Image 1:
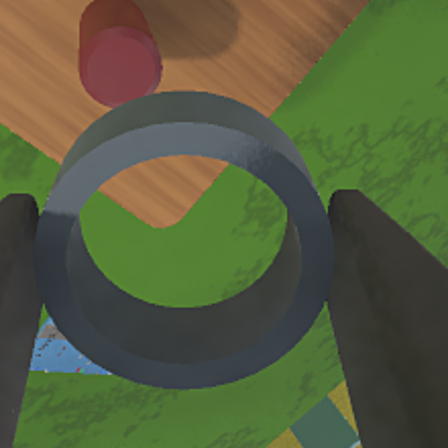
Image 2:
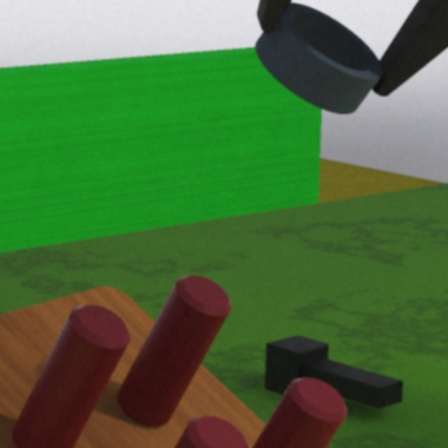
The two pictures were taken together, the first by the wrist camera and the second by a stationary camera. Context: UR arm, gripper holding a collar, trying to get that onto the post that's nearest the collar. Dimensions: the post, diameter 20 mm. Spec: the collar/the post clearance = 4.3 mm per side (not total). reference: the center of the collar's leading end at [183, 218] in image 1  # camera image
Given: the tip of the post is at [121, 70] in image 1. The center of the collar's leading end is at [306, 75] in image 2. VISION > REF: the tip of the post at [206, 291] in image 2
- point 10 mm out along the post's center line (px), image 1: [123, 81]
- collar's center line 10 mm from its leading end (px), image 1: [183, 251]
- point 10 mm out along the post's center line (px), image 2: [219, 267]
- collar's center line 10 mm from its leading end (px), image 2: [324, 49]
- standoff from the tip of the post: 82 mm
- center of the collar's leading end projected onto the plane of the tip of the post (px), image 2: [193, 285]
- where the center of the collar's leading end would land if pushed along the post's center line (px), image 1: [140, 70]
